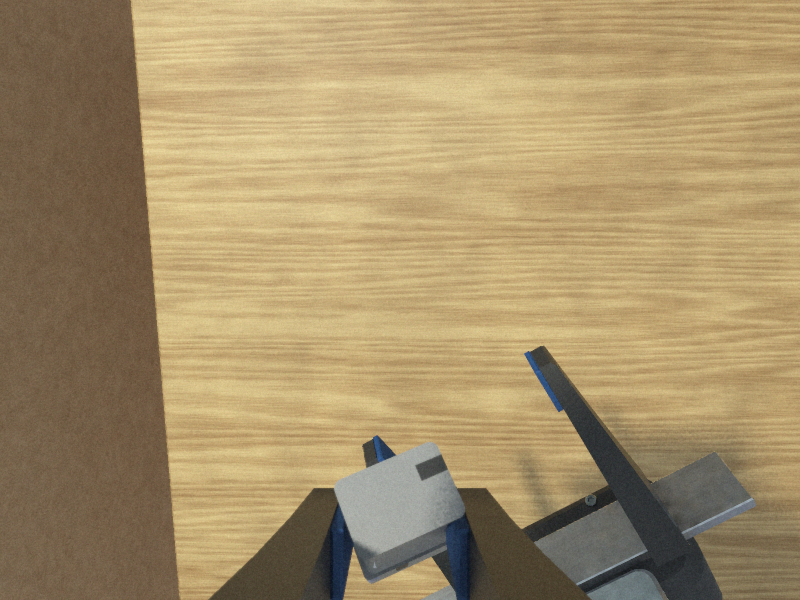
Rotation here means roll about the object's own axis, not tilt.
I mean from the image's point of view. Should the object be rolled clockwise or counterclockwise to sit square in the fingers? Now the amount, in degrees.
clockwise, 23°
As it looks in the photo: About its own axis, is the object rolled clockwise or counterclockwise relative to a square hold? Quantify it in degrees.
counterclockwise, 23°
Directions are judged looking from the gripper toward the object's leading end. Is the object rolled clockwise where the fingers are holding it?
no
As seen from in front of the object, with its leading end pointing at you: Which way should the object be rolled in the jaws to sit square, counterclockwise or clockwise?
counterclockwise
